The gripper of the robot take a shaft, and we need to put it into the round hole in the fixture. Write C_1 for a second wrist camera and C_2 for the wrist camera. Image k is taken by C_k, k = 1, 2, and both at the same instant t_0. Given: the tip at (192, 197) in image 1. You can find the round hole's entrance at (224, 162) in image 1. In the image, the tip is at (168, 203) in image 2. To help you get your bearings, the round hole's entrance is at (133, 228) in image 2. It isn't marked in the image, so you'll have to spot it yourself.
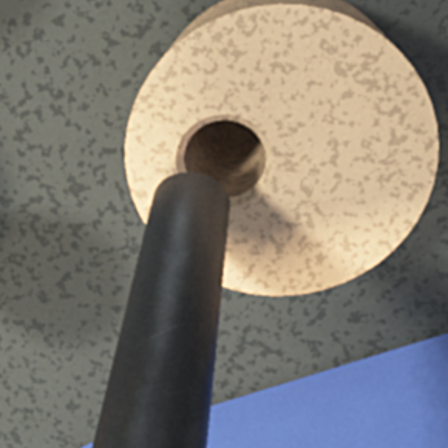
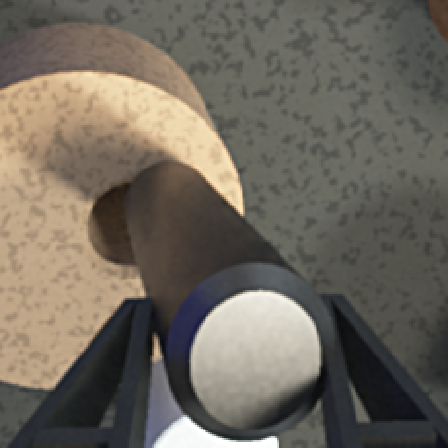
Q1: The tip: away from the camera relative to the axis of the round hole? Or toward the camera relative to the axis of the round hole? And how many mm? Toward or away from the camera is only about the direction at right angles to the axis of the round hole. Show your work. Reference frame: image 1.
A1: Image 1: tip at (192, 197), round hole at (224, 162)
Image 2: tip at (168, 203), round hole at (133, 228)
Let g be the gap along the axis, d the offset away from image 1's camera, and s the offset to the right in image 1
s ≈ -4.5 mm
In image 1 it looks 8.1 mm out along the axis: 0.34 g + 0.94 d + 0.05 s = 8.1
In image 2 it looks -2.8 mm out along the axis: 0.47 g - 0.84 d - 0.27 s = -2.8
Solving: g = 4.4 mm, d = 7.3 mm
Answer: away, 7.3 mm

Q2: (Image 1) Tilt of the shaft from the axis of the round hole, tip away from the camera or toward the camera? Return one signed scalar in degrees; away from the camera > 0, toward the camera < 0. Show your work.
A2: If it were straight, the shaft would be seen about 23° from end-on
It's seen about 39° from end-on
Its rear end leans 39 - 23 = 16° away from the camera, so its tip points toward the camera
Answer: -16

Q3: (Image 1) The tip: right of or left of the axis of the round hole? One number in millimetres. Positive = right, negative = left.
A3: -4.5
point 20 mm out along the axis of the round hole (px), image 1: (216, 200)
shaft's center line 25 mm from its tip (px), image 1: (176, 287)
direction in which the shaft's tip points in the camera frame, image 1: [0.16, -0.64, 0.75]
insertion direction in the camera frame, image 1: [0.17, -0.41, 0.90]
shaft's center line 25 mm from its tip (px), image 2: (185, 234)
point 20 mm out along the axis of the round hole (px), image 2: (144, 288)
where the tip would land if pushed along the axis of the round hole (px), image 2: (165, 192)
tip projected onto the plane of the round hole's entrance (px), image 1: (194, 189)

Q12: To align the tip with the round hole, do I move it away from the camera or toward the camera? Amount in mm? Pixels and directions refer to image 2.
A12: away, 5.2 mm
